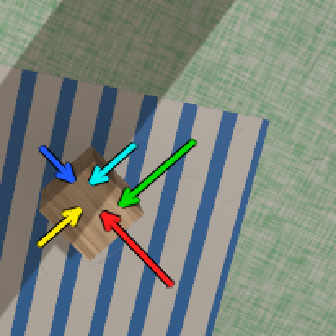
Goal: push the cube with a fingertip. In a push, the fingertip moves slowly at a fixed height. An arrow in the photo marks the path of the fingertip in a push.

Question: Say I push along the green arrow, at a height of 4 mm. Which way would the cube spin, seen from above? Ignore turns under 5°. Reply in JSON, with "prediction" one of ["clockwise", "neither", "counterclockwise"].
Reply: {"prediction": "clockwise"}
